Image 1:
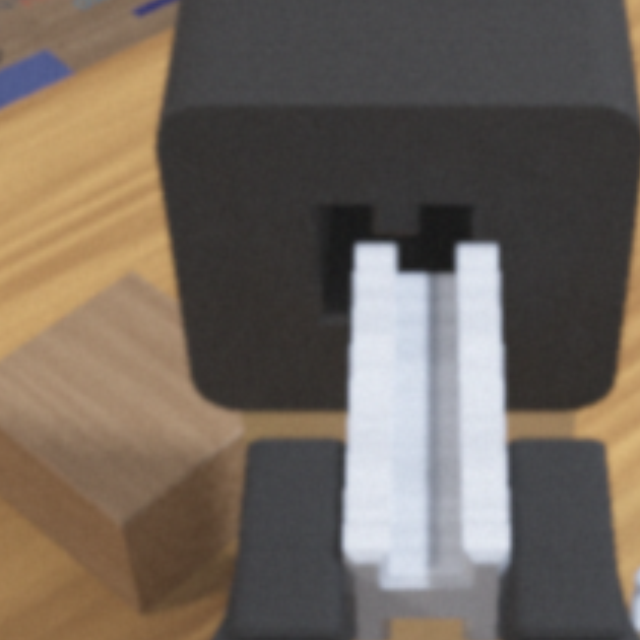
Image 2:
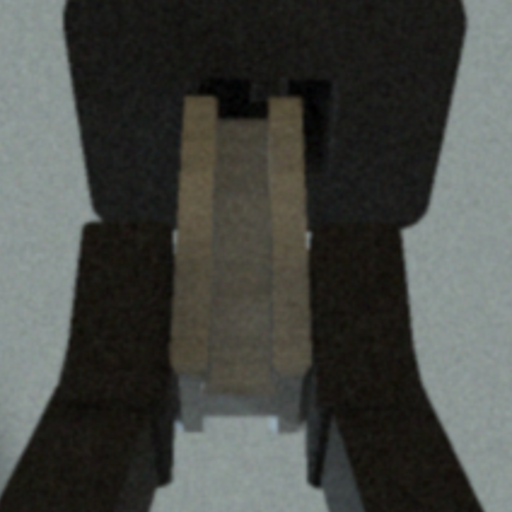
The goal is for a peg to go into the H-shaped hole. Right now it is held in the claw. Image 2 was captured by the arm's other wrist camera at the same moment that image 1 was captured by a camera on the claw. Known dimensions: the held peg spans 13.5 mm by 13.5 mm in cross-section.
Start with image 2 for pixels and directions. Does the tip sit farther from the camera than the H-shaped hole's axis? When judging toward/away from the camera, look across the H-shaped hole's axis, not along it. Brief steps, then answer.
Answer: Image 2: tip at (242, 132), H-shaped hole at (267, 128)
Image 1: tip at (426, 290), H-shaped hole at (396, 266)
Let g be the gap along the axis, d the offset away from image 2's camera, and s the offset to the right in image 2
s ≈ -3.0 mm
In image 2 it looks 0.5 mm out along the axis: 0.71 g + 0.7 d + 0.01 s = 0.5
In image 1 it looks 2.3 mm out along the axis: 0.69 g - 0.72 d + 0.03 s = 2.3
Solving: g = 2.1 mm, d = -1.3 mm
Answer: No

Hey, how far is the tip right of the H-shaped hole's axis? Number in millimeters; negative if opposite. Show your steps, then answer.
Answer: Tip at (242, 132), H-shaped hole at (267, 128)
Gap along the axis ≈ 2.0 mm
Pushed straight in, it lands at (242, 120)
Its miss has a component of 24.4 px left
Scale that way ≈ 8.09 px/mm
Offset = 24.4 / 8.09 = 3.0 mm
Answer: -3.0

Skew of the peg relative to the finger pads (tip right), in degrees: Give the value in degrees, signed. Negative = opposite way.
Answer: 0

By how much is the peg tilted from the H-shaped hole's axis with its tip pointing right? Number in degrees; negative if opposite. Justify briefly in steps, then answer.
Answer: Tip at (242, 132)
30 mm back along its center line: (240, 340)
If it were straight, that would be at (240, 340)
The difference has a component of 0.0 px left
At about 9.61 px/mm, that's 0.0 / 9.61 = 0.0 mm
Its rear end leans asin(0.0 / 30) = 0° that way
Answer: 0
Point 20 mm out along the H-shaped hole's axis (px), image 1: (393, 417)
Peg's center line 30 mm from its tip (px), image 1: (426, 530)
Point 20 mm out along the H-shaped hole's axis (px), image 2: (268, 256)
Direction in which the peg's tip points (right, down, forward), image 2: [0.01, -0.81, 0.59]
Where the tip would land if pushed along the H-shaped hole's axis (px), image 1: (426, 275)
